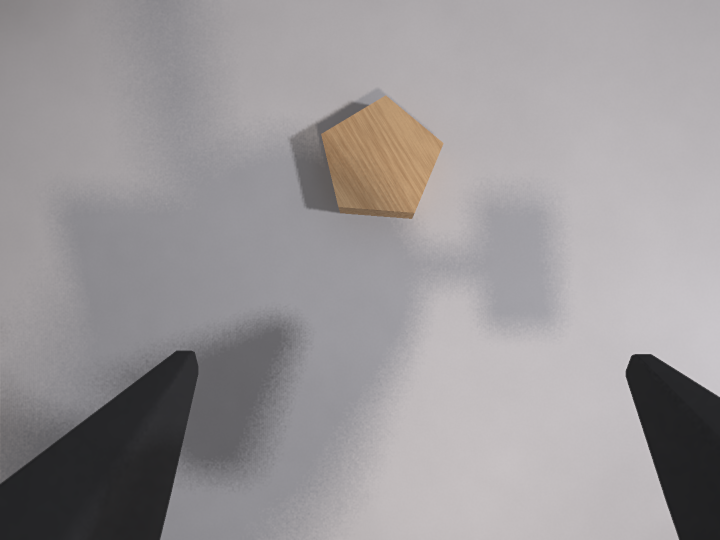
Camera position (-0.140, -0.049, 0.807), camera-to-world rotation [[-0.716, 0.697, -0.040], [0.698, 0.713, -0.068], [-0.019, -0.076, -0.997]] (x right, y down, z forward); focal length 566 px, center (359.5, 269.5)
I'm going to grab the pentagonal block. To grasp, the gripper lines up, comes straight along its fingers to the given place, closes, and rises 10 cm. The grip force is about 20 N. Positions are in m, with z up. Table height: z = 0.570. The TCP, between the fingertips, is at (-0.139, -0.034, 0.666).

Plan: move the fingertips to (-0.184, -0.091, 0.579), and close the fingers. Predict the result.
It's held firmly, and lifts cleanly.

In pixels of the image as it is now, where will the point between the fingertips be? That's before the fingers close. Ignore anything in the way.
(376, 164)

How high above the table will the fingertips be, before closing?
0.009 m
